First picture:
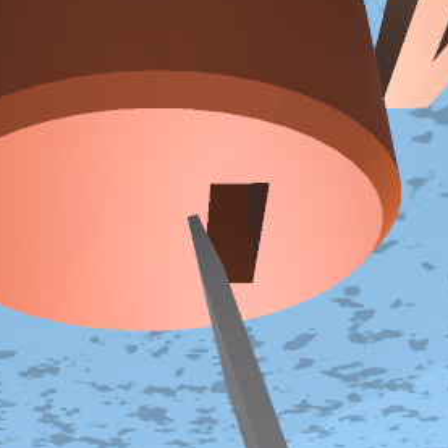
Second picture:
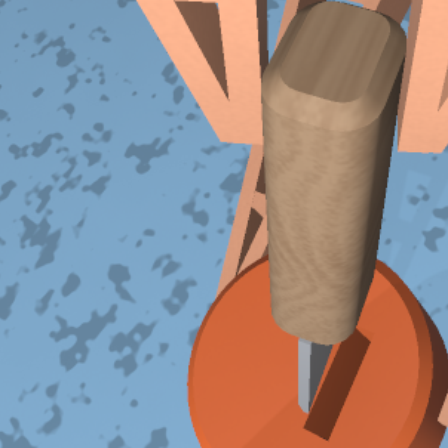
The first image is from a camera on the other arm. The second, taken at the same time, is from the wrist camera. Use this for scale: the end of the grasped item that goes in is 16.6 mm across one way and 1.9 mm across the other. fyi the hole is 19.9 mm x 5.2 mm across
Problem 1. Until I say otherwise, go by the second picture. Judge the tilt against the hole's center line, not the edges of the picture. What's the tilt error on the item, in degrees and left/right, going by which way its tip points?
18° left
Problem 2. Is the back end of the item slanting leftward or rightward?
It slants rightward.
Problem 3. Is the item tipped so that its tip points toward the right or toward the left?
Its tip points toward the left.
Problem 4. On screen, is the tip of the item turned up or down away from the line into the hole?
down
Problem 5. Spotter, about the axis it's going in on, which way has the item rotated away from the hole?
Counterclockwise
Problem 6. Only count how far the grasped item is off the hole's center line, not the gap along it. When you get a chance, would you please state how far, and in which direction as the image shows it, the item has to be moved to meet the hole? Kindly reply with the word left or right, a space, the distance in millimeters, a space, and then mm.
right 3 mm
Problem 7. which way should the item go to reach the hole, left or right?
right
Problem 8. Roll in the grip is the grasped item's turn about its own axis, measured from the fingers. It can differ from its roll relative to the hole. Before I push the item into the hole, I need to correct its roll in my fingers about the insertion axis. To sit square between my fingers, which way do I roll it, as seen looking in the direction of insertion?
Counterclockwise
